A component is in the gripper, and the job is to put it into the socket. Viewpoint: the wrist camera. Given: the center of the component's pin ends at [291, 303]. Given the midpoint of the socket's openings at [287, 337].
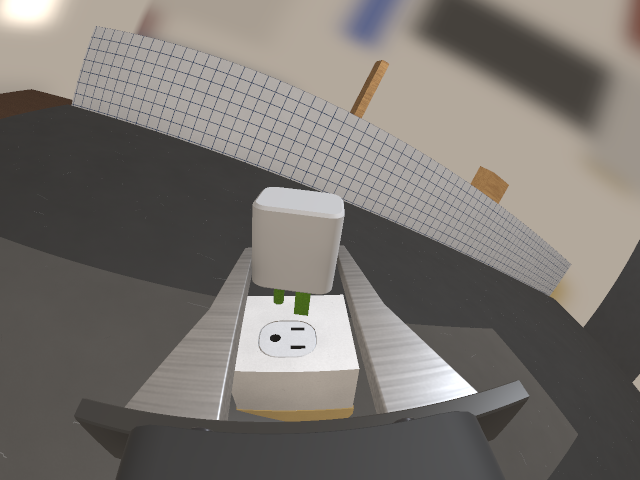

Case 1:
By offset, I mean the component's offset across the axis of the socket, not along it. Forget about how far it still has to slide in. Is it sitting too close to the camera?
No
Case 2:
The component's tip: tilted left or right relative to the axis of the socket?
left
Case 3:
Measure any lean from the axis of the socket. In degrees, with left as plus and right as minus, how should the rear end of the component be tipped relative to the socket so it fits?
+6°
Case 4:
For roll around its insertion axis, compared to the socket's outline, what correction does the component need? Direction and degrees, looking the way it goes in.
Counterclockwise 6°
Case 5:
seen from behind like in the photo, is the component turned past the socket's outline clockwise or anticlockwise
clockwise
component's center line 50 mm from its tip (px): [300, 200]
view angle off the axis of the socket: 45°
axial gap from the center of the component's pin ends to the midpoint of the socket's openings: 19.1 mm
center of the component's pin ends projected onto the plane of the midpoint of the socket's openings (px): [292, 333]
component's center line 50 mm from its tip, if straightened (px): [287, 198]
